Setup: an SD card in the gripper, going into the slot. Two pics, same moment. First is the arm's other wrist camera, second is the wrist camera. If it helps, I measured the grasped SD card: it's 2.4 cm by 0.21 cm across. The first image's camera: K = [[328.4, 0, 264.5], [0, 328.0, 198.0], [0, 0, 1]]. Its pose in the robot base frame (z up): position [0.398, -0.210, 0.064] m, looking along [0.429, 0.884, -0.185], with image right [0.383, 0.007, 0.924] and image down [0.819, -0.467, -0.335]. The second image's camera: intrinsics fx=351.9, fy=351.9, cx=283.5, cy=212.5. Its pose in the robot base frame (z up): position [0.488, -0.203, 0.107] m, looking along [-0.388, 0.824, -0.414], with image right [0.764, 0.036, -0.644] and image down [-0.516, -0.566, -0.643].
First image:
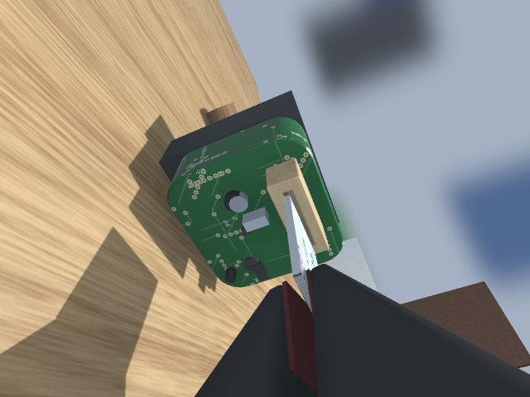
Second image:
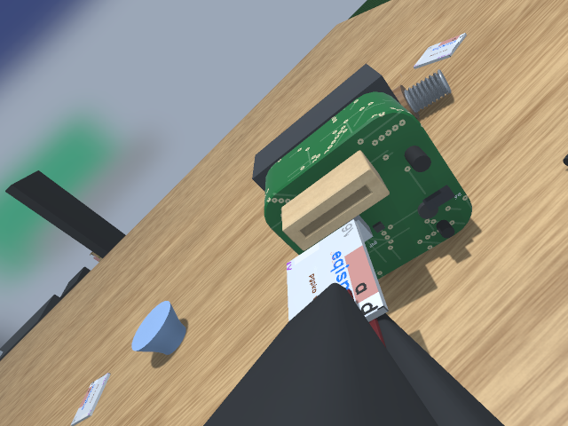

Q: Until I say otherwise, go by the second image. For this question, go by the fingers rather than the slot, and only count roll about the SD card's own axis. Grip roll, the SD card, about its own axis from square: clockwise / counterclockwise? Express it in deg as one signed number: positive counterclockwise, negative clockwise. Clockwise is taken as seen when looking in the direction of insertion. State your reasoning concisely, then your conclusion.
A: Across its leading end, its midline runs from [288, 265] to [355, 221]
Square in the fingers, that would run from [294, 269] to [349, 215]
So it's rolled about 12° clockwise
Answer: -12
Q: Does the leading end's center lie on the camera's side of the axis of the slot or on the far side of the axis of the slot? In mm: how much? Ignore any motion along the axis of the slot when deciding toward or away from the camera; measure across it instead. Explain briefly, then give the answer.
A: The second image: leading end at [320, 244], slot at [334, 212]
The first image: leading end at [299, 226], slot at [300, 220]
Let g be the gap along the axis, d the offset away from the second image's camera, and s the offset to the right in the second image
s ≈ -6.0 mm
In the second image it looks 7.6 mm out along the axis: 0.54 g + 0.84 d + 0.04 s = 7.6
In the first image it looks 1.6 mm out along the axis: 0.59 g - 0.21 d + 0.78 s = 1.6
Solving: g = 11.4 mm, d = 2.0 mm
Answer: far side, 2.0 mm
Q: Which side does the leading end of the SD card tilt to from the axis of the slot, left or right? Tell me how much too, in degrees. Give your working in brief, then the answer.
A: Leading end at [320, 244]
10 mm back along its center line: [324, 266]
If it were straight, that would be at [325, 266]
The difference has a component of 0.1 px left
At about 3.81 px/mm, that's 0.1 / 3.81 = 0.0 mm
Its back end leans asin(0.0 / 10) = 0° that way
Answer: 0°
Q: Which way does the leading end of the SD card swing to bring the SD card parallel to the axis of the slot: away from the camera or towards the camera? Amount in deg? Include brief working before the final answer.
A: If it were straight, the SD card would be seen about 37° from end-on
It's seen about 37° from end-on
Its back end leans 37 - 37 = 0°
Answer: 0°
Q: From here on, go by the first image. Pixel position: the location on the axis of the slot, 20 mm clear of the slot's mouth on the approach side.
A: [307, 260]
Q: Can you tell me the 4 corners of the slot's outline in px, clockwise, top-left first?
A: [282, 194], [291, 190], [315, 245], [307, 247]
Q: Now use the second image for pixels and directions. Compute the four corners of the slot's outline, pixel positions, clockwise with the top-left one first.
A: [299, 231], [365, 185], [371, 193], [305, 237]
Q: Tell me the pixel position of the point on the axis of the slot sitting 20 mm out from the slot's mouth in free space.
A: [345, 253]
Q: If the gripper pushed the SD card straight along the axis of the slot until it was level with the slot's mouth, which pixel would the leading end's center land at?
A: [316, 222]
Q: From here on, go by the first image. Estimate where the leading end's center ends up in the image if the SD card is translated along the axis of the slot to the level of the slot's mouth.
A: [295, 206]
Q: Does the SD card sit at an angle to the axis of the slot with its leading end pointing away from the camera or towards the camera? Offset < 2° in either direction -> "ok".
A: ok
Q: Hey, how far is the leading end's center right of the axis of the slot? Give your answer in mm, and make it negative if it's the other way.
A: -0.4
